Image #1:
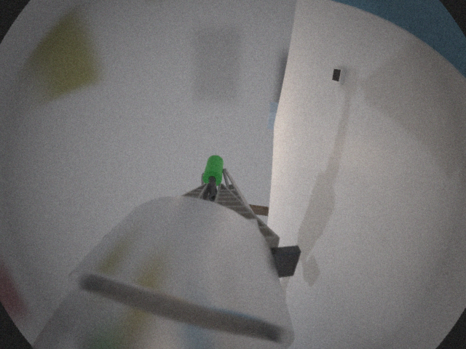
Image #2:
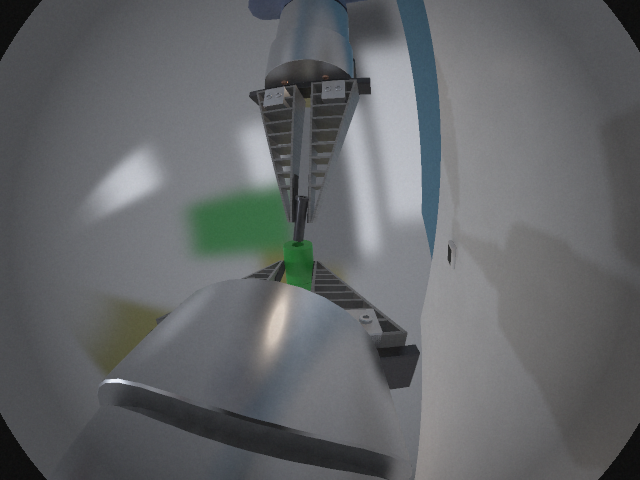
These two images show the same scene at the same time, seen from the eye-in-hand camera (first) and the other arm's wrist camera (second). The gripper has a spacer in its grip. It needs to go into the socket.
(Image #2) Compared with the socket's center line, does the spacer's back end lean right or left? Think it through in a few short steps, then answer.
Tip at (298, 239)
30 mm back along its center line: (302, 201)
If it were straight, that would be at (295, 200)
The difference has a component of 6.6 px right
At about 1.38 px/mm, that's 6.6 / 1.38 = 4.8 mm
Its back end leans asin(4.8 / 30) = 9° that way, so its tip points left
Final answer: right
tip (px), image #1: (212, 179)
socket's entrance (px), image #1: (212, 179)
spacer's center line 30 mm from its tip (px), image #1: (213, 195)
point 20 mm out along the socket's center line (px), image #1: (210, 189)
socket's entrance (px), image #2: (297, 244)
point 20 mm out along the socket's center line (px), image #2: (295, 218)
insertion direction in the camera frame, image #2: [0.03, 0.94, 0.33]
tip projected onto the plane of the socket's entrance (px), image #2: (298, 243)
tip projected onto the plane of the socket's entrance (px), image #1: (212, 178)
